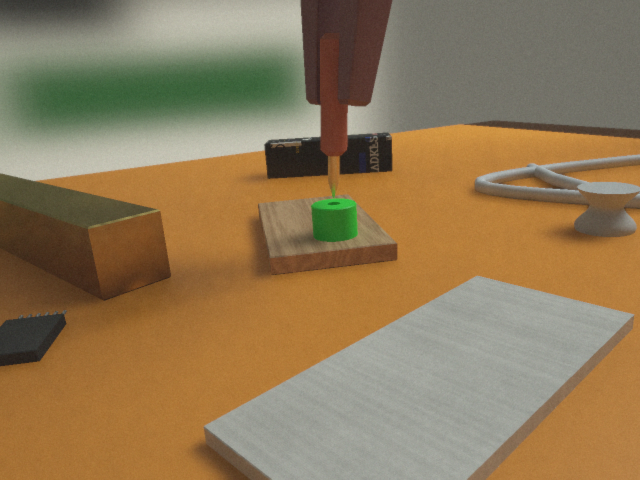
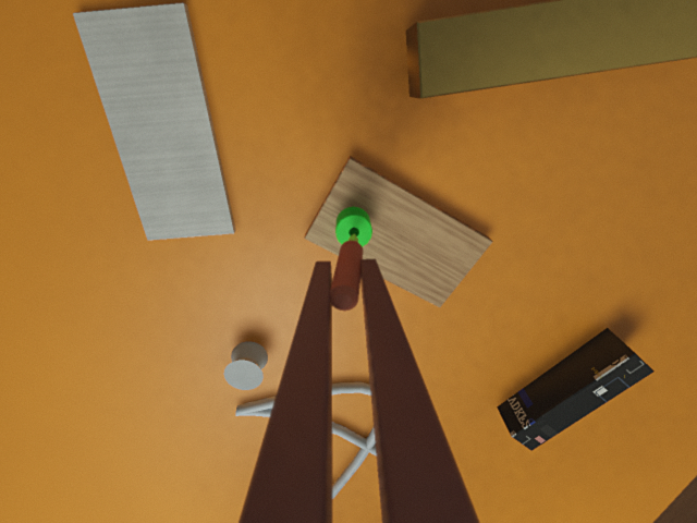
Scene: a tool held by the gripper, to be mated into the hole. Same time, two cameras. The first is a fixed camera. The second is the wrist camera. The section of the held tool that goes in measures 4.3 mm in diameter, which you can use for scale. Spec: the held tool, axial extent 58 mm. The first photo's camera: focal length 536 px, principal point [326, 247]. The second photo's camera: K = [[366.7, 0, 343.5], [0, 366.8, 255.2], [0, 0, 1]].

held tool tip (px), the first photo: [333, 197]
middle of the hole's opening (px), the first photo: [333, 203]
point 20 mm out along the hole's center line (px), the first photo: [330, 150]
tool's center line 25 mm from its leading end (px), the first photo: [333, 130]
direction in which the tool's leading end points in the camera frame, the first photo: [0.00, 0.92, 0.39]
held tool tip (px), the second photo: [354, 234]
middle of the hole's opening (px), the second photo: [354, 232]
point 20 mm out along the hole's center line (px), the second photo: [355, 249]
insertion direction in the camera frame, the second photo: [-0.01, -0.42, 0.91]
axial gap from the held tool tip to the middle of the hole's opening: 2.3 mm
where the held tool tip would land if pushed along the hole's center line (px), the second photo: [354, 232]
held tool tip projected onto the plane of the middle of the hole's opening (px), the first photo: [333, 203]
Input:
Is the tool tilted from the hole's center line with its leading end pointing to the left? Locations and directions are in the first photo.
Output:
yes
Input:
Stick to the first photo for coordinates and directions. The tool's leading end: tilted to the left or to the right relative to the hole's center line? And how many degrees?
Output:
4° left
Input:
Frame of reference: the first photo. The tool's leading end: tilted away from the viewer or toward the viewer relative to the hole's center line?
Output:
away
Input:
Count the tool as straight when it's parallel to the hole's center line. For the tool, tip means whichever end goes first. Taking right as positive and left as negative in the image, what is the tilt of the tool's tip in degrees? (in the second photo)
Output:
6°
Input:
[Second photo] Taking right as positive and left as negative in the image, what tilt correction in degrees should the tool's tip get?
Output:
-6°
